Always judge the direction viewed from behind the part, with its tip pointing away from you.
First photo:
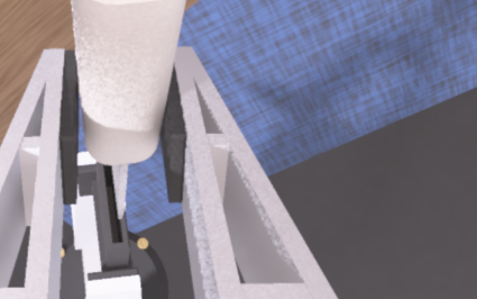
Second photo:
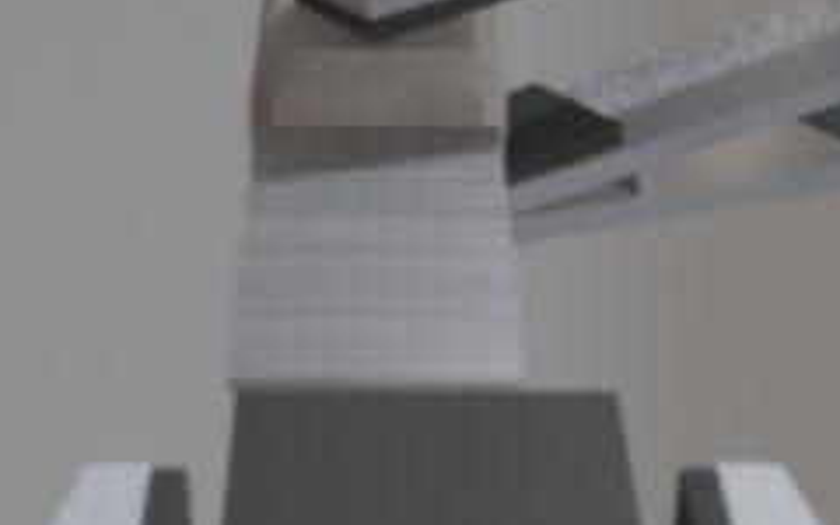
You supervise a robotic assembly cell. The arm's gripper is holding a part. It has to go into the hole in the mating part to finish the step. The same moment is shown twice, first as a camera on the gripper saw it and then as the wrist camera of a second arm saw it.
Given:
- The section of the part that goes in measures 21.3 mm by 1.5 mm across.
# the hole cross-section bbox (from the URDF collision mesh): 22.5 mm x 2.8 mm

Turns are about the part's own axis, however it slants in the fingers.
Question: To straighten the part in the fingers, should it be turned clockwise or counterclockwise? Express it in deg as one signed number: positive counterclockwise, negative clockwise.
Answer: -6
